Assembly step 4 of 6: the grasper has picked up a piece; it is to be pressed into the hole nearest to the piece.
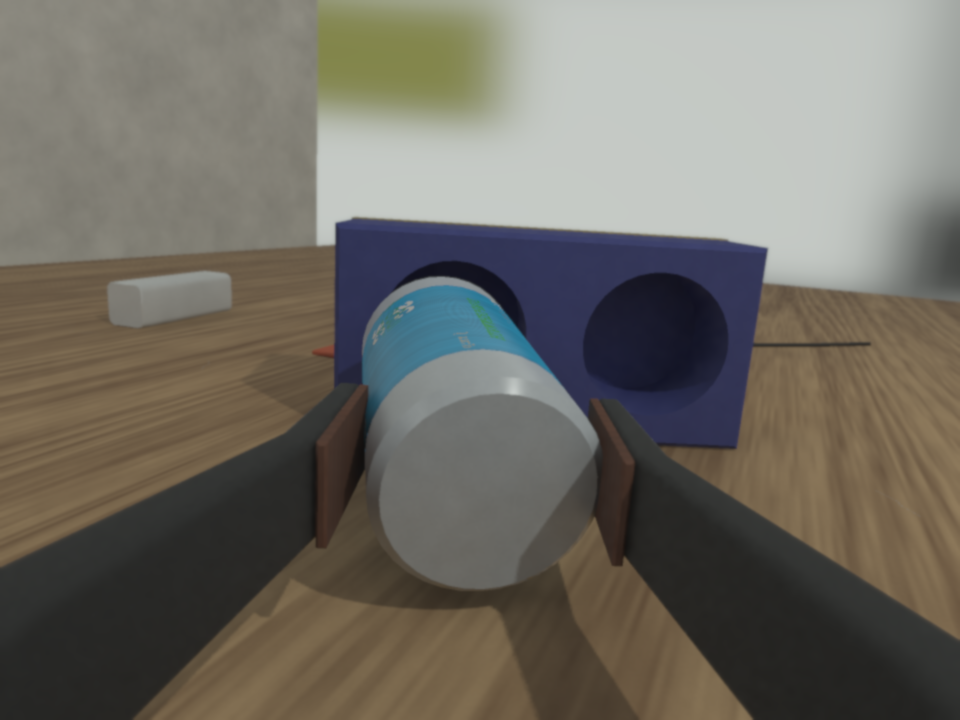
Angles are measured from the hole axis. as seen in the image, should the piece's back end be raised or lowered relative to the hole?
it should be raised.

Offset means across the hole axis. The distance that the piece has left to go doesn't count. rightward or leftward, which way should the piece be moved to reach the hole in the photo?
rightward

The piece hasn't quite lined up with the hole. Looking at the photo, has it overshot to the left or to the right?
It has overshot to the left.

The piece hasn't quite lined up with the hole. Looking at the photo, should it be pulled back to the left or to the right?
It should be pulled back to the right.

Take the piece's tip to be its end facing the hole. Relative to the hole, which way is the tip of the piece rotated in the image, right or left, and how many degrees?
Left, 9 degrees

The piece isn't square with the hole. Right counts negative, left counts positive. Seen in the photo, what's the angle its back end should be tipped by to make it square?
9°

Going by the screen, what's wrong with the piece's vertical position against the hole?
It's low
